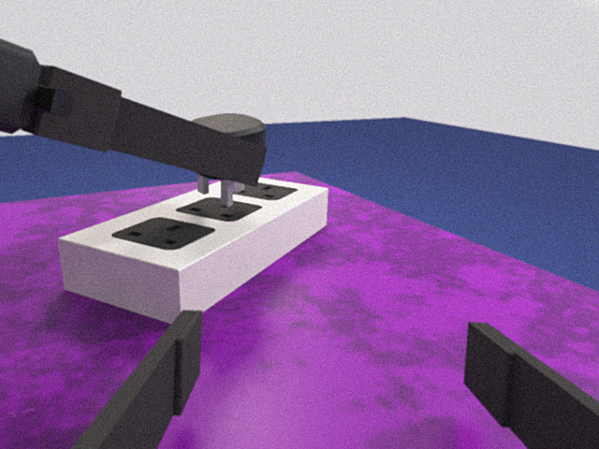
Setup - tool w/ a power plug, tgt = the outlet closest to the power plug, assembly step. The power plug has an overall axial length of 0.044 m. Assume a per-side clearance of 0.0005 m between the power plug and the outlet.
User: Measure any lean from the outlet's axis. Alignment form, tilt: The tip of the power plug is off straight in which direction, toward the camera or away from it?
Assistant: The tip is off straight by 9° away from the camera.

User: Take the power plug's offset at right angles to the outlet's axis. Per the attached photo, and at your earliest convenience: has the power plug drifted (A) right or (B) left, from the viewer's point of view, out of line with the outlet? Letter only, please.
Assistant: A

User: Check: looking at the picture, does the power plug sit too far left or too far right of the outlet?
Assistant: Too far right

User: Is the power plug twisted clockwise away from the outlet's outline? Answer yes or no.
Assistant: Yes

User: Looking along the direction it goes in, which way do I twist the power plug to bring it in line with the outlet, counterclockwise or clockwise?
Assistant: Twist it 16° counterclockwise.

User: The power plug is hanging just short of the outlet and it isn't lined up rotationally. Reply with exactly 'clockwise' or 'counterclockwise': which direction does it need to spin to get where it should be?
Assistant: counterclockwise
